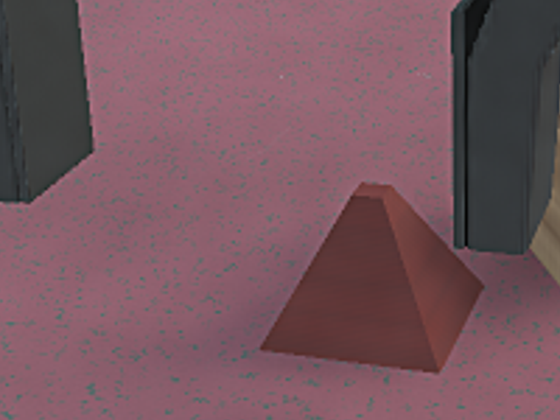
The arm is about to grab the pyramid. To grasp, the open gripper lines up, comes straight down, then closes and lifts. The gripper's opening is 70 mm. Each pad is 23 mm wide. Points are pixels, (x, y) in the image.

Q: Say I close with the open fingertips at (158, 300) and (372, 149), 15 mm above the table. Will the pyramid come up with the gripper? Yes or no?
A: No
